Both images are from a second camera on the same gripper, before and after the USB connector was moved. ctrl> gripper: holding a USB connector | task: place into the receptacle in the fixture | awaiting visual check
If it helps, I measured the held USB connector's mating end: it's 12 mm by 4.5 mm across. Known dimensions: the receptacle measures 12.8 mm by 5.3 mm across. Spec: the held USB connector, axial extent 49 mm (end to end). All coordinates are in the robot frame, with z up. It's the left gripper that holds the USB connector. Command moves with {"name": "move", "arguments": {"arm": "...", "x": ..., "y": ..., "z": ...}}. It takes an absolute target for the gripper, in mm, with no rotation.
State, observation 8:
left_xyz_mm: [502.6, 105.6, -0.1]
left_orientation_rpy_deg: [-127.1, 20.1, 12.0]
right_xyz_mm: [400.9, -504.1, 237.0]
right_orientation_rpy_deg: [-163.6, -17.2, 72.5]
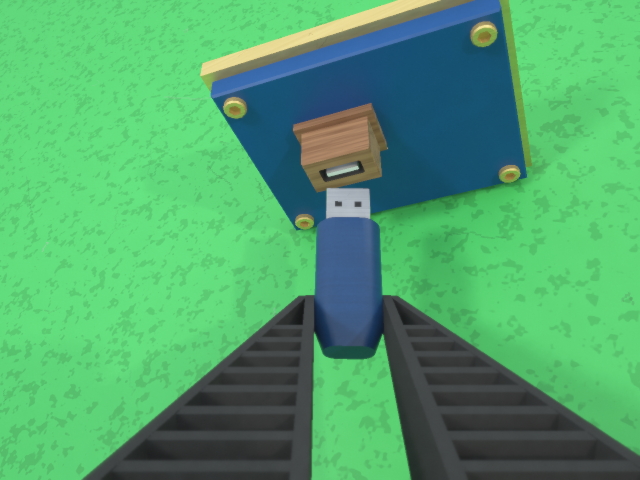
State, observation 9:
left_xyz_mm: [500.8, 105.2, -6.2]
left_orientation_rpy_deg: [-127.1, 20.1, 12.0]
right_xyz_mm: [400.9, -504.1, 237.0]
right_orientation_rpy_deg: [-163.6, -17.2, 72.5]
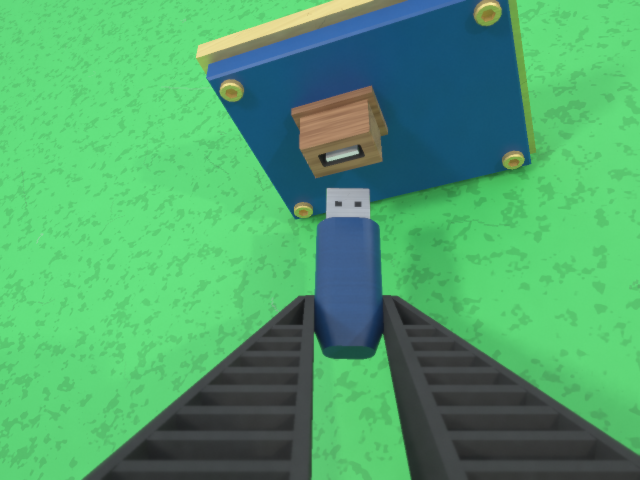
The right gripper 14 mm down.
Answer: {"name": "move", "arguments": {"arm": "right", "x": 400.9, "y": -504.1, "z": 223.0}}
